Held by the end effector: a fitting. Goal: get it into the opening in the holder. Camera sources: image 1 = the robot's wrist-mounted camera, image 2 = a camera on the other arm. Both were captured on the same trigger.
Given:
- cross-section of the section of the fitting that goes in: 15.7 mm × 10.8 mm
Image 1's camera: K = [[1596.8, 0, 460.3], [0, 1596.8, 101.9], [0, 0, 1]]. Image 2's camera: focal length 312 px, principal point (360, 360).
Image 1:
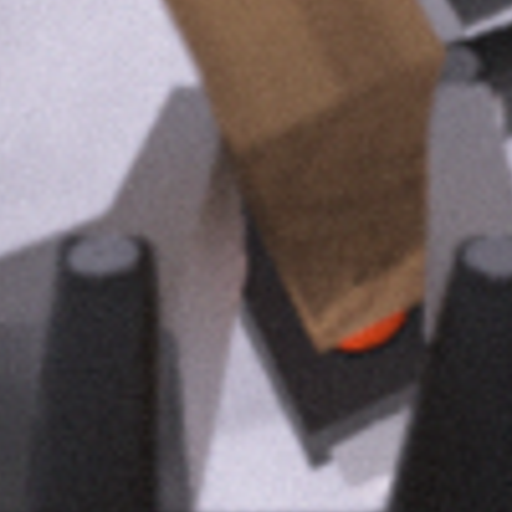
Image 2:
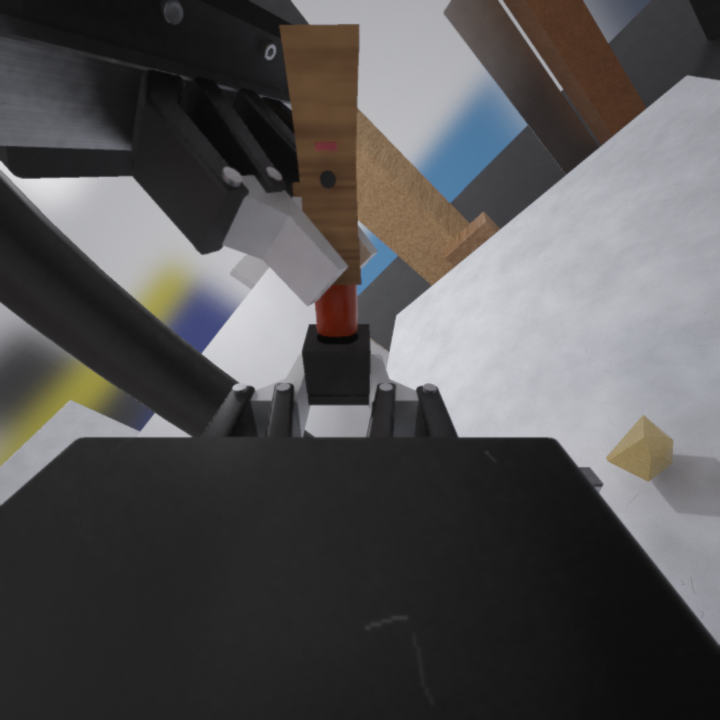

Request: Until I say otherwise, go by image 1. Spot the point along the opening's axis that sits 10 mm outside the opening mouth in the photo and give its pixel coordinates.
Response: (346, 253)

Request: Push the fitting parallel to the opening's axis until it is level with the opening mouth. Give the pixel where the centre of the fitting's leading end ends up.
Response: (343, 280)

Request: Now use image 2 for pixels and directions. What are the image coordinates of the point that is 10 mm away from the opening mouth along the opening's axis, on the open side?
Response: (336, 313)

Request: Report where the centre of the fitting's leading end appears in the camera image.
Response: (337, 330)

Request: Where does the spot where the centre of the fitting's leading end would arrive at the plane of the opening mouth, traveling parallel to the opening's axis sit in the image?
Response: (337, 336)

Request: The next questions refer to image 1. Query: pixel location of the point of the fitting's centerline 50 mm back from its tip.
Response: (306, 126)

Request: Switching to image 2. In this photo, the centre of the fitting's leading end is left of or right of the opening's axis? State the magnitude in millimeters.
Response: 0.0 mm

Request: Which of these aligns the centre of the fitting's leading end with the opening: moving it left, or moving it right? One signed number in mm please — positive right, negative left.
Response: 0.0

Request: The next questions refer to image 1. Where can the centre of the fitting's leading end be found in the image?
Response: (343, 273)

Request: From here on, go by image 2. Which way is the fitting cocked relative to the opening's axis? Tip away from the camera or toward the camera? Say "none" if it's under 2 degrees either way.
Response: Toward

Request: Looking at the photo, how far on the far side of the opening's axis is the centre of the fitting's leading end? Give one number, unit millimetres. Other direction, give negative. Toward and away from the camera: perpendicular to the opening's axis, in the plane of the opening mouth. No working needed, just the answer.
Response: 0.3

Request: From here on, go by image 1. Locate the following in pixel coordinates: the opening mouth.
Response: (345, 278)

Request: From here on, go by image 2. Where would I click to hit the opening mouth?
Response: (337, 336)

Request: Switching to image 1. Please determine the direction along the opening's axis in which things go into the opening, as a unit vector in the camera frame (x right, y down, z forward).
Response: [-0.08, 0.34, 0.94]

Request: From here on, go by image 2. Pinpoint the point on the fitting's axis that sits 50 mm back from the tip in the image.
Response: (329, 180)

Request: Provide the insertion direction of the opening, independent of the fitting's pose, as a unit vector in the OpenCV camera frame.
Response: [0.00, 0.81, 0.58]

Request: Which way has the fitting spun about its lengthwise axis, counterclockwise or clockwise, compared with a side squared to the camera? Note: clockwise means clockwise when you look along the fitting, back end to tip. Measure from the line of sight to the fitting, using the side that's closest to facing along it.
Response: Clockwise

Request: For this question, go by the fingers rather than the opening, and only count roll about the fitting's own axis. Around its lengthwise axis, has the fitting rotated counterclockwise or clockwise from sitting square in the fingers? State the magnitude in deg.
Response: Counterclockwise, 27 degrees
